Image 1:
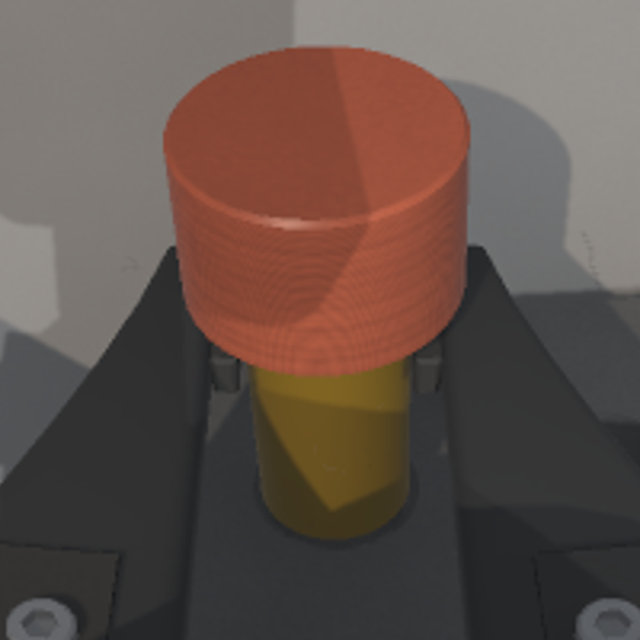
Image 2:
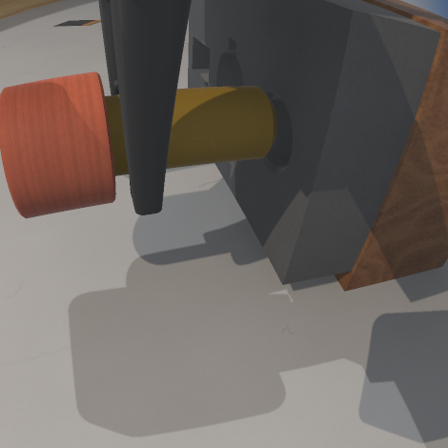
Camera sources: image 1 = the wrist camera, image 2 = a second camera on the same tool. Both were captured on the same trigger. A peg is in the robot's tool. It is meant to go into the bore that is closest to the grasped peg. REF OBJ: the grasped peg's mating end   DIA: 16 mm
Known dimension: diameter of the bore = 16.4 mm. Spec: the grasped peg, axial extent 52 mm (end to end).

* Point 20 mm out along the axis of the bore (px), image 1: (337, 369)
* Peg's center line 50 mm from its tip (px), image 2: (22, 151)
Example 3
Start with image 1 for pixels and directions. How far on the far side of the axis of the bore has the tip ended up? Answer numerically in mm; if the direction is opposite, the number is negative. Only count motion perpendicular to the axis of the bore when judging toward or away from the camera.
-2.9
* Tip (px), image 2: (263, 122)
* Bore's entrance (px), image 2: (272, 132)
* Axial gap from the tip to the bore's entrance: 2.5 mm
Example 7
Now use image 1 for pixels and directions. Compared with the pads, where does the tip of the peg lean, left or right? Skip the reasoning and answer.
Right
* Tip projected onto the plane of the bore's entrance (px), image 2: (274, 121)
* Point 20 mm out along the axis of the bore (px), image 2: (185, 139)
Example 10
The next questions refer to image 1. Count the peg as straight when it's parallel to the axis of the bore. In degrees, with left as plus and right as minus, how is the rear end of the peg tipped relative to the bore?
+2°
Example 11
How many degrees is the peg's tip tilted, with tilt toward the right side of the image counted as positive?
2°
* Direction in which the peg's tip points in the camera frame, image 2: [0.97, -0.18, 0.19]
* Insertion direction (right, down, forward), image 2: [0.97, -0.17, 0.15]
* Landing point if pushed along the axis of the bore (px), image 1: (335, 505)
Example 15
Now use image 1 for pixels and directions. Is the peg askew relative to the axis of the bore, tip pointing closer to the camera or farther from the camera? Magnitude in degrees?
Farther, 1°
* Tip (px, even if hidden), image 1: (336, 492)
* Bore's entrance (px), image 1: (336, 486)
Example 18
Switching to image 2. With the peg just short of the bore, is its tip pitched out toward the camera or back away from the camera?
Back away from the camera
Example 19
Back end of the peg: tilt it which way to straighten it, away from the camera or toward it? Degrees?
Away from the camera, 2°
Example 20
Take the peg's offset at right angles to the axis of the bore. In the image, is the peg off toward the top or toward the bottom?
Top
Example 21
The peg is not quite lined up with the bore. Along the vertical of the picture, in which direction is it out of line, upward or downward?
Upward
